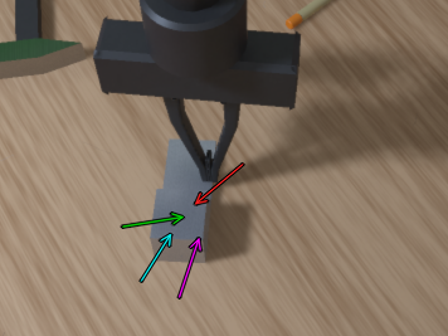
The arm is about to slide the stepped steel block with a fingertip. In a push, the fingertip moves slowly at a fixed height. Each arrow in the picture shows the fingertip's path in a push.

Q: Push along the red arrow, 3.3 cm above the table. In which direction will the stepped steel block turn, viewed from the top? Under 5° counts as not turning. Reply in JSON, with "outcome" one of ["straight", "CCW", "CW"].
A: {"outcome": "CW"}
